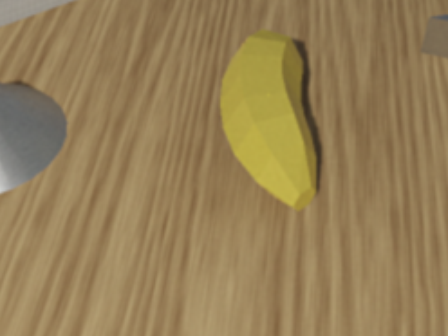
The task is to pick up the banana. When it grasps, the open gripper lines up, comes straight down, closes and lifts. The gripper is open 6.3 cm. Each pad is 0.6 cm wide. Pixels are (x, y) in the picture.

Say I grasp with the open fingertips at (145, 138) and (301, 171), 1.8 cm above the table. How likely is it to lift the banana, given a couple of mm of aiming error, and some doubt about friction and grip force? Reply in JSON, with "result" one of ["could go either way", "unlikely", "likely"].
{"result": "unlikely"}
